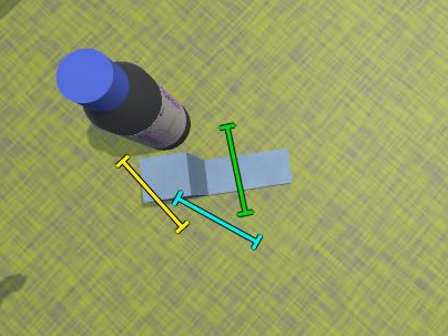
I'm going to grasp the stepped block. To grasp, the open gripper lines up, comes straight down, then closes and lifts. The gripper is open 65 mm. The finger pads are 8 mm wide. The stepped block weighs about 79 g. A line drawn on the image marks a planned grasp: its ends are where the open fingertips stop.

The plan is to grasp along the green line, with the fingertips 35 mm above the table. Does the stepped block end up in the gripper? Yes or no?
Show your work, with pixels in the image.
Open fingertips: (227, 126) and (245, 213)
Way in: clear.
Between the pads: nothing. They close 19 mm short of it.
Answer: No
